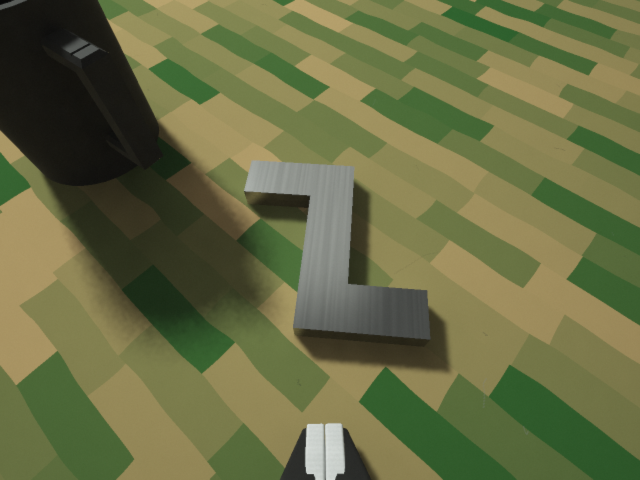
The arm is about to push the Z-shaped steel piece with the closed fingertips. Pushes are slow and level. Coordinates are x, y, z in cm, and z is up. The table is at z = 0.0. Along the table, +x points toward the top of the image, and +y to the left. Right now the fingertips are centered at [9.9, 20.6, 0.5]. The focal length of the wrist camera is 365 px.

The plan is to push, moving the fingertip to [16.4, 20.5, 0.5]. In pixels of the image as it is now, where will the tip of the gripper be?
[325, 270]

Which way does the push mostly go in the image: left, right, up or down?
up

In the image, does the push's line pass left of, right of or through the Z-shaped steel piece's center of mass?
Through it

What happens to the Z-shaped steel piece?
It slides along with almost no turn.
